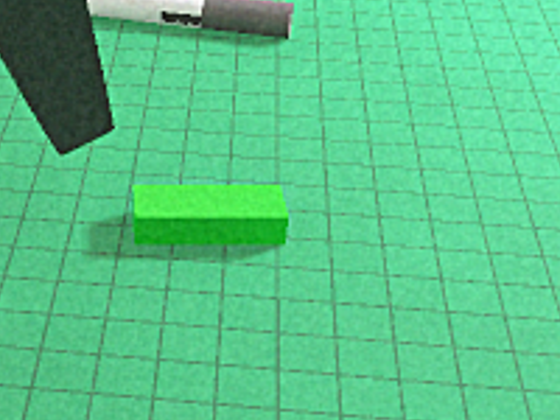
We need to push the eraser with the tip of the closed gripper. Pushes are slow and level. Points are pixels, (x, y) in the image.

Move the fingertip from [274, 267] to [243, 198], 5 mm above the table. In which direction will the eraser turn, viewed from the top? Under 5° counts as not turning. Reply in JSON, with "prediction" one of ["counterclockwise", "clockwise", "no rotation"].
{"prediction": "counterclockwise"}

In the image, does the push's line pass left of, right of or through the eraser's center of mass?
Right of it

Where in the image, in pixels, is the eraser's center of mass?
[208, 214]

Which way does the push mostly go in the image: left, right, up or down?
up
